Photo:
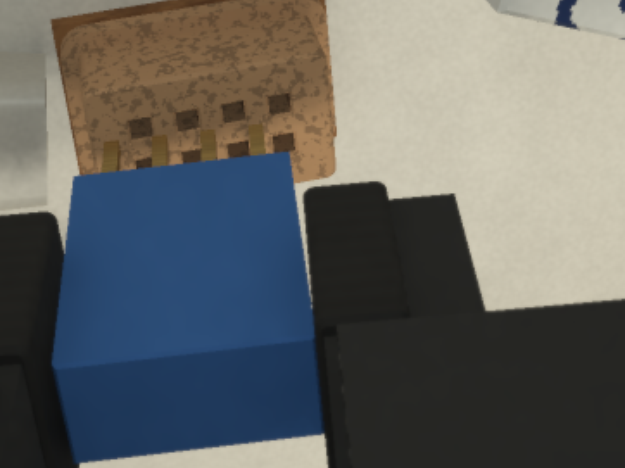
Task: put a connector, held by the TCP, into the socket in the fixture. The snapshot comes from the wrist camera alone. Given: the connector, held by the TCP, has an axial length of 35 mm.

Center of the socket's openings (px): [213, 137]
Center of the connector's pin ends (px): [187, 158]
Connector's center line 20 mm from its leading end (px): [189, 284]
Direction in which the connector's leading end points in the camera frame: [-0.07, -0.44, 0.89]
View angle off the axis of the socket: 33 degrees
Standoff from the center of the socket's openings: 3 mm
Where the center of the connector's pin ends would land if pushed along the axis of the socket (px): [183, 141]
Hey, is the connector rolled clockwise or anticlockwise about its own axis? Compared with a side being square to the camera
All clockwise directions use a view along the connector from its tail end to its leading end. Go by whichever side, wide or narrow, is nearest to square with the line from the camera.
Anticlockwise
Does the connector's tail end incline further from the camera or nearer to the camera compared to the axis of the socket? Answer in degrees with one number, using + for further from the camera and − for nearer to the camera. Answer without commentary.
1
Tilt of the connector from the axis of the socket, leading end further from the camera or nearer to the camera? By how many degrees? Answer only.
1 degree nearer
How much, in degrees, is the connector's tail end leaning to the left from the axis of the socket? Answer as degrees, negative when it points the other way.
6
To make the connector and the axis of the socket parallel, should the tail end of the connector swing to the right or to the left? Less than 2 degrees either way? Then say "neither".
Right
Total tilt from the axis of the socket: 6 degrees
